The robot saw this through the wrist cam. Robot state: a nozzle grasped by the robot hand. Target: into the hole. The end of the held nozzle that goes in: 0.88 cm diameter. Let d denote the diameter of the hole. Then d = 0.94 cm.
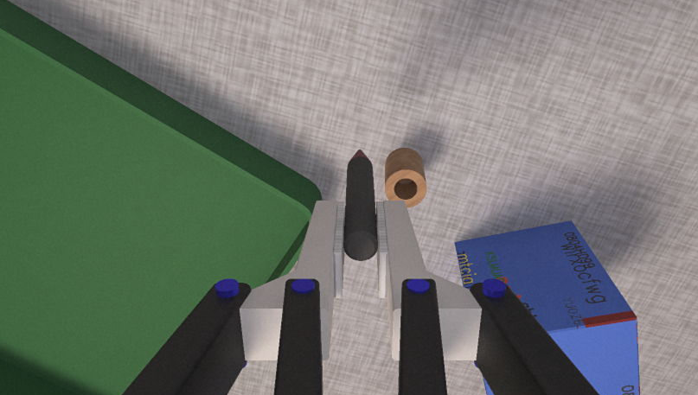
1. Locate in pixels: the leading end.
(359,151)
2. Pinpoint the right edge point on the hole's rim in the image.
(417,189)
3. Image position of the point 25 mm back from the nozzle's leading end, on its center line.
(360,177)
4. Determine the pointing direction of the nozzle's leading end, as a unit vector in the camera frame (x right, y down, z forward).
[-0.01, -0.42, 0.91]
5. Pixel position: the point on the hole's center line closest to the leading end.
(406,195)
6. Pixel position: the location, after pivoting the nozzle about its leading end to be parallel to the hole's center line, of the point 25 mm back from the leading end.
(356,177)
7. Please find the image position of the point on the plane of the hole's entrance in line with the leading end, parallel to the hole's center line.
(360,145)
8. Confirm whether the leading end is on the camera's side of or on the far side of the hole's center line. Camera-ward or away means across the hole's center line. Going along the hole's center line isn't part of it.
camera's side
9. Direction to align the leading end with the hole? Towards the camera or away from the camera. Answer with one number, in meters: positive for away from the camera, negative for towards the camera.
0.0180
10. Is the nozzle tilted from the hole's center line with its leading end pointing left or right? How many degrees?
3° left
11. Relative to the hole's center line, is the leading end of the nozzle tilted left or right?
left
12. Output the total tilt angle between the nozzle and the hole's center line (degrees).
3
